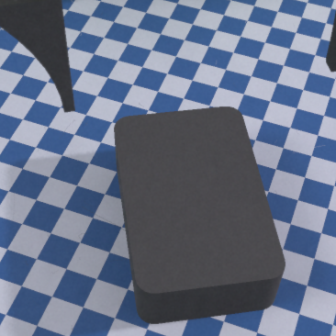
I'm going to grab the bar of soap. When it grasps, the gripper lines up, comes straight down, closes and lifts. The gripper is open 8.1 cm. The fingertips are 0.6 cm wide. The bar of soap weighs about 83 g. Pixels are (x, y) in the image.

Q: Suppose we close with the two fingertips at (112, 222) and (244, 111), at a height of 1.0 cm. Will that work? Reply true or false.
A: false
